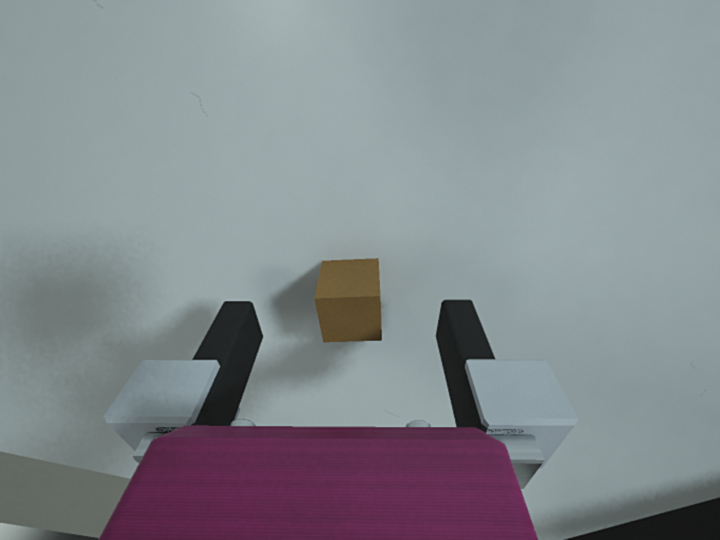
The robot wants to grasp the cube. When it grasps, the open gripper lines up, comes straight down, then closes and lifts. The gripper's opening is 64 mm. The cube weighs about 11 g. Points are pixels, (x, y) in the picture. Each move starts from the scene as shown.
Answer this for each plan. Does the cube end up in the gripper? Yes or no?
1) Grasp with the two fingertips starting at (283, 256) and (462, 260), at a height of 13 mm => No
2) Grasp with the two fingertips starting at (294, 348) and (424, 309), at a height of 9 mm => No
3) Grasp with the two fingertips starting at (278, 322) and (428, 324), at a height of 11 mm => Yes
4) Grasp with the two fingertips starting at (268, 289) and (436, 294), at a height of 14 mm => Yes
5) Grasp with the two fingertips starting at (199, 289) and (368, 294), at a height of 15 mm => No
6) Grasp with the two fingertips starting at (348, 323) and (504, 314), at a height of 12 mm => No
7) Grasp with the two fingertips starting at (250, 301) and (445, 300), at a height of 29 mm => No
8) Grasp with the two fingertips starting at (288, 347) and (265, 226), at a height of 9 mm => No
